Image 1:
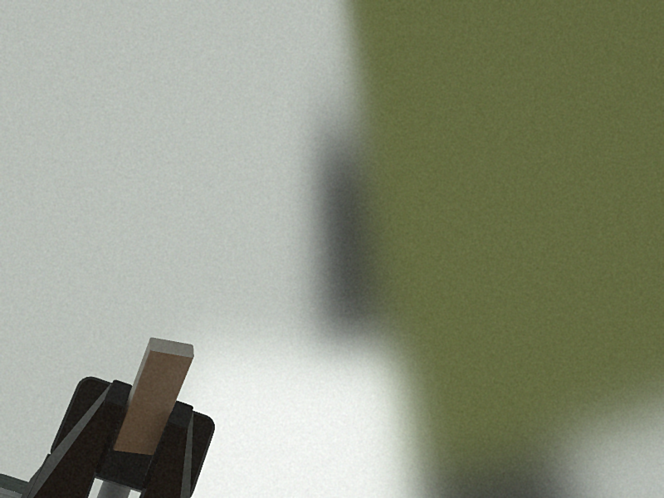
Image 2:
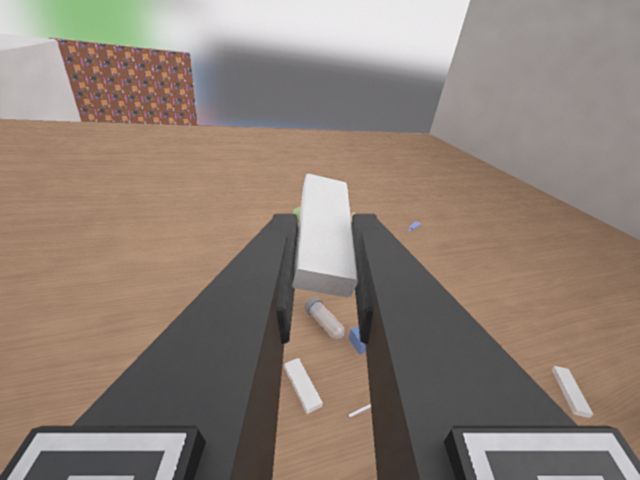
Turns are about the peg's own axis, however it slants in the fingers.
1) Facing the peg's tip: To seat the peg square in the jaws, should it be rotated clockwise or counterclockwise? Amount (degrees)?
14.5° clockwise
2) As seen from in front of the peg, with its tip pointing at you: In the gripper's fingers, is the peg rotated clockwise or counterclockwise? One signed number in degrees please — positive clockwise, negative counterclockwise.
-14.5
